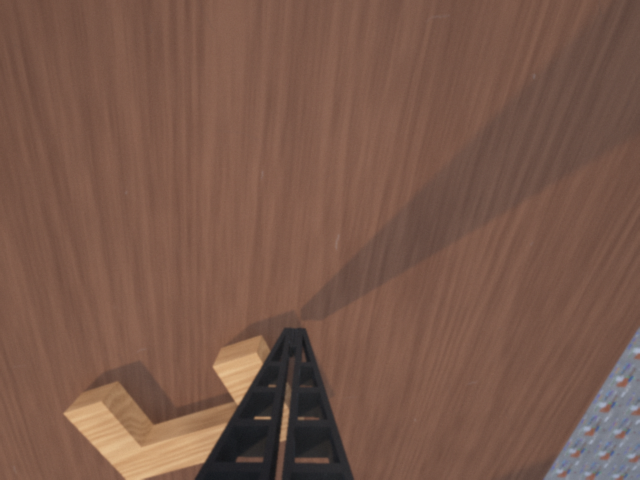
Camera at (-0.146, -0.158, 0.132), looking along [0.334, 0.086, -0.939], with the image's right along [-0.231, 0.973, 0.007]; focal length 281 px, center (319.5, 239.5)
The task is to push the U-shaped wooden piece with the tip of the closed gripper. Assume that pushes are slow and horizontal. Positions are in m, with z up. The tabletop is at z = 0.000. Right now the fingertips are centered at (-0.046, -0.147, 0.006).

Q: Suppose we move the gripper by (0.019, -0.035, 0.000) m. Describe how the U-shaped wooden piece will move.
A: It slides, and turns counterclockwise by about 15° (seen from above).

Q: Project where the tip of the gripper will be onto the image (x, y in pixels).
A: (226, 349)

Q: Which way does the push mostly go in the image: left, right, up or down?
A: left
